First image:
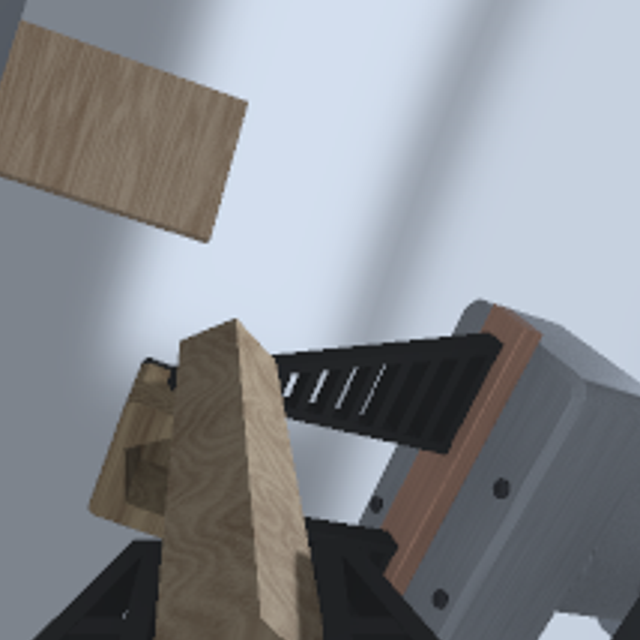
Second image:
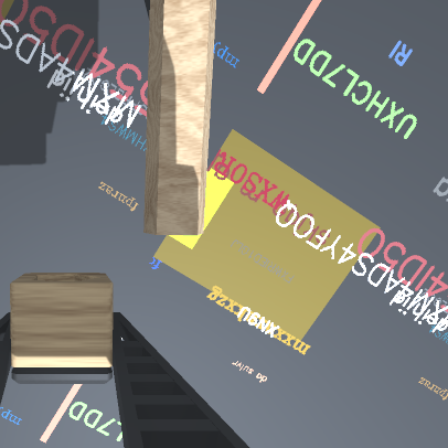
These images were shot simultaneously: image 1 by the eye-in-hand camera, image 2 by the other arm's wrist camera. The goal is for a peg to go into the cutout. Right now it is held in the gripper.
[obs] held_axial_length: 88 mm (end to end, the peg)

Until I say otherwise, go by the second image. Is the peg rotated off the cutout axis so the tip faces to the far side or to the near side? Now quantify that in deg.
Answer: 4 degrees to the far side
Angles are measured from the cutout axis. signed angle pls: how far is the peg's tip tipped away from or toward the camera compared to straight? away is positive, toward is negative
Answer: +4°
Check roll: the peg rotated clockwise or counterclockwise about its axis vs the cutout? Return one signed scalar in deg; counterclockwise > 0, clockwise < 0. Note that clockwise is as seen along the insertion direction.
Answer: 8
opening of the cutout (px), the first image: (166, 479)
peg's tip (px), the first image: (224, 365)
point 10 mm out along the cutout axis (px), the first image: (161, 502)
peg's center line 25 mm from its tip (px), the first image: (226, 422)
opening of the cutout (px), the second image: (63, 277)
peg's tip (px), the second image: (174, 233)
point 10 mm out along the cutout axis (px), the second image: (63, 245)
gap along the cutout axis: 14 mm
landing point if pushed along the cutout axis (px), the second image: (173, 277)
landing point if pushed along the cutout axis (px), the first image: (228, 341)
